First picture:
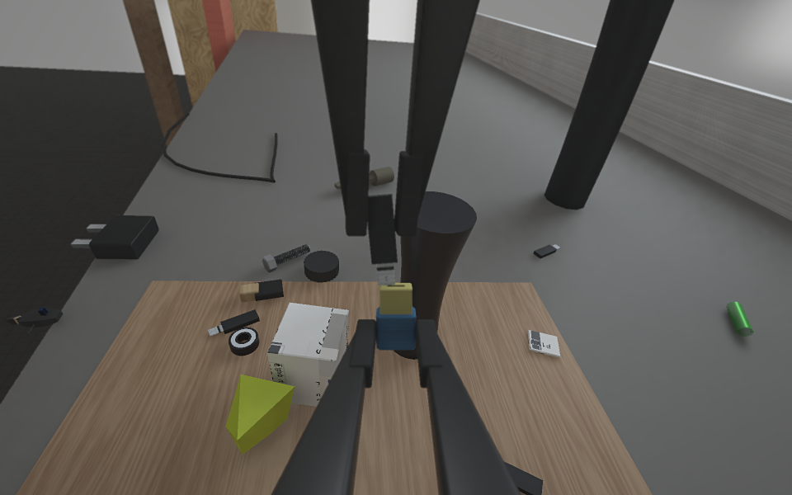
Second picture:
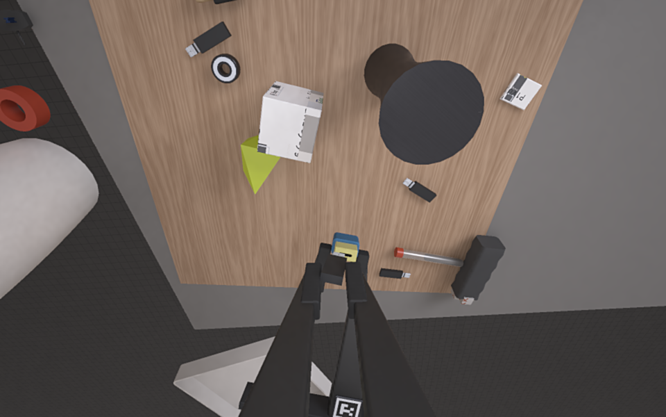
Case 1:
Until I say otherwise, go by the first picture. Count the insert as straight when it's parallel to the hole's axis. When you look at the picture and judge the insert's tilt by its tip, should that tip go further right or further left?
The tip should go further left.

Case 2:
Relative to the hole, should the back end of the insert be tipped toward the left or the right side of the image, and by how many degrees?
Toward the right side, 5 degrees

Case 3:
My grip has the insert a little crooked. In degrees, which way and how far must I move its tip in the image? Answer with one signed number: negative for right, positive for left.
5°

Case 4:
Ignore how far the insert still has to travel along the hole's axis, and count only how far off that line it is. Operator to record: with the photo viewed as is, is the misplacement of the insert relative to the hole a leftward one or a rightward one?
Leftward

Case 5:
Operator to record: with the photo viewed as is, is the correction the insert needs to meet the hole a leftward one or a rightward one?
Rightward

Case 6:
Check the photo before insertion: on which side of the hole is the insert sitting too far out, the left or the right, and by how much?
The left, 3.3 mm

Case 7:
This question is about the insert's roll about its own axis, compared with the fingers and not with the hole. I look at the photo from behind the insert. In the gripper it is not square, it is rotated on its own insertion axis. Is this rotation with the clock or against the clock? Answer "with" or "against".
with

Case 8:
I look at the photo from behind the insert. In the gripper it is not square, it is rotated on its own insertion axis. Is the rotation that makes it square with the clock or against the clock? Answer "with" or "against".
against
